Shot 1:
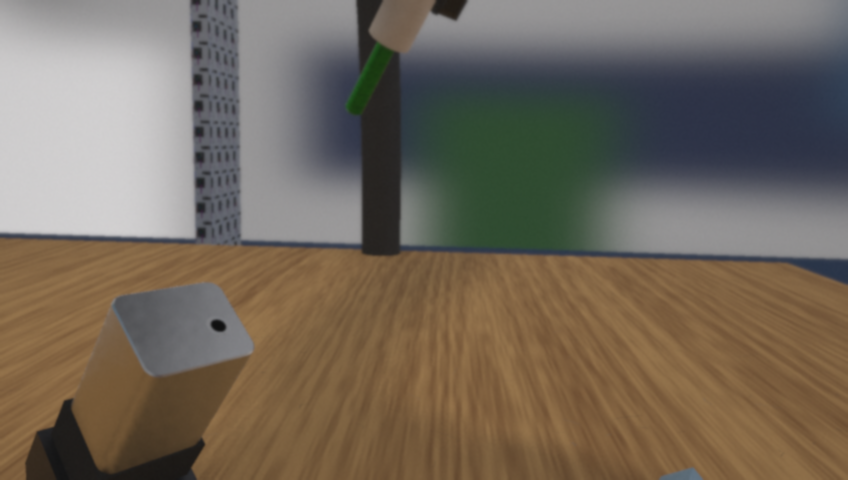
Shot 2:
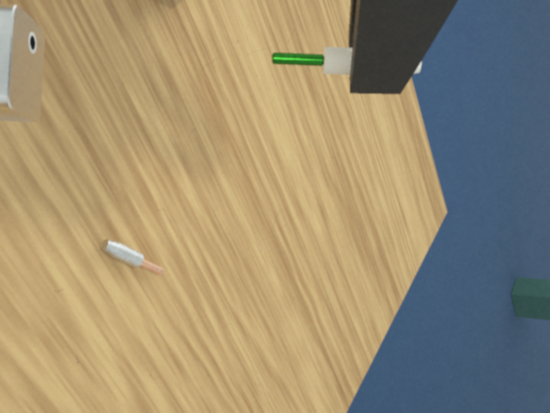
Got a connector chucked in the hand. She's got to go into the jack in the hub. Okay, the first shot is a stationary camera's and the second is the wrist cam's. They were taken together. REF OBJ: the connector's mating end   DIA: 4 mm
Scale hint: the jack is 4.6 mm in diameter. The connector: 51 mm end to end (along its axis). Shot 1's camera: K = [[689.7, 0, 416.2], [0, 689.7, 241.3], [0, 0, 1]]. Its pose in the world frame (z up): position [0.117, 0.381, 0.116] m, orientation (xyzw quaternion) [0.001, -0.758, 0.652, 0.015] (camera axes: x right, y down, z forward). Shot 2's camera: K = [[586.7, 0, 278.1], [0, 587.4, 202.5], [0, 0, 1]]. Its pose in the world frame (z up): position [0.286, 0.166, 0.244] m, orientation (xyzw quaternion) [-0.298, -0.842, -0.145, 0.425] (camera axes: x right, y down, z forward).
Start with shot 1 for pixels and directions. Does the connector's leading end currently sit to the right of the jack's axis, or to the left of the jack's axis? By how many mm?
3.4 mm right
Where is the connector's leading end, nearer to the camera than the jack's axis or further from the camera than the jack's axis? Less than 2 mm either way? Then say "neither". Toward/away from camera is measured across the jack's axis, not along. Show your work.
Shot 1: tip at (352, 111), jack at (218, 325)
Shot 2: tip at (272, 58), jack at (32, 42)
Let g be the gap along the axis, d the offset away from shot 1's camera, and s the offset to the right in shot 1
s ≈ 3.4 mm
In shot 1 it looks 53.3 mm out along the axis: 0.69 g + 0.72 d - 0.01 s = 53.3
In shot 2 it looks 76.7 mm out along the axis: 0.94 g - 0.14 d + 0.31 s = 76.7
Solving: g = 80.1 mm, d = -2.7 mm
=> nearer
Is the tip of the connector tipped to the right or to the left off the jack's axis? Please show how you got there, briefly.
Tip at (352, 111)
20 mm back along its center line: (393, 31)
If it were straight, that would be at (396, 33)
The difference has a component of 3.4 px to the left
At about 5.0 px/mm, that's 3.4 / 5.0 = 0.7 mm
Its back end leans asin(0.7 / 20) = 2° that way, so its tip points to the right
=> right
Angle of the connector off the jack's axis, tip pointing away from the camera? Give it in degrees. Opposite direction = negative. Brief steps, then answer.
Tip at (352, 111)
20 mm back along its center line: (393, 31)
If it were straight, that would be at (396, 33)
The difference has a component of 0.7 px further from the camera
At about 1.62 px/mm, that's 0.7 / 1.62 = 0.4 mm
Its back end leans asin(0.4 / 20) = 1° that way, so its tip points nearer to the camera
=> -1
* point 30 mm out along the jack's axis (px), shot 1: (257, 253)
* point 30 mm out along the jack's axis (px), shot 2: (123, 47)
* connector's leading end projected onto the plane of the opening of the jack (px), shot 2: (37, 47)
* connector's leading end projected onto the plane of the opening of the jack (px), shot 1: (225, 338)
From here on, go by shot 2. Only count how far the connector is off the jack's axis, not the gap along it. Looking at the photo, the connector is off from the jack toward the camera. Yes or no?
No
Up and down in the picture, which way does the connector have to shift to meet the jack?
Up
